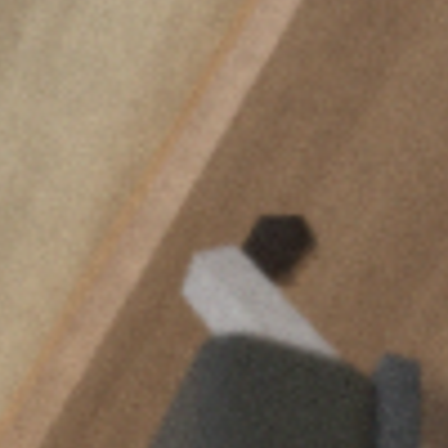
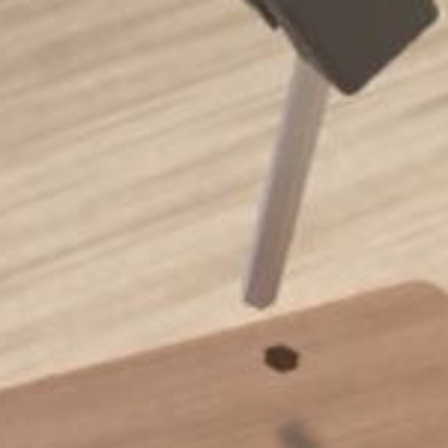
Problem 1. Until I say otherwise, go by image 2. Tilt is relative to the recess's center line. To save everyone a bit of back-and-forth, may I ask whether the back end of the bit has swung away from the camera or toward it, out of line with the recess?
Toward
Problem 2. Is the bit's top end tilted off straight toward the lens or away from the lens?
Toward the lens, 2 degrees.
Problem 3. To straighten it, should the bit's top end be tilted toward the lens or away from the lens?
Away from the lens, 2 degrees.
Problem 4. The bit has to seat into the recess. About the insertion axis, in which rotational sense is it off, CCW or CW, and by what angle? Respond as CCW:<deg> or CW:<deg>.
CCW:12
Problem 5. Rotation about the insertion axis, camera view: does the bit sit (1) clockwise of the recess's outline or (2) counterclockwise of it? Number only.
2
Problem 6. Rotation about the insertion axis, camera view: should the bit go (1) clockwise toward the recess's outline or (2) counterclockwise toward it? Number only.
1
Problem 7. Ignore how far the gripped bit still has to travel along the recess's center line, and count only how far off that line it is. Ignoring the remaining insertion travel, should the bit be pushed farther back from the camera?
No.
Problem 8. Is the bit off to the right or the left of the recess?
It's off to the left.
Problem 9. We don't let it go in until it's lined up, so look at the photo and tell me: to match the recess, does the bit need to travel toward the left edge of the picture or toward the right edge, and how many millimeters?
Toward the right edge, 3.6 mm
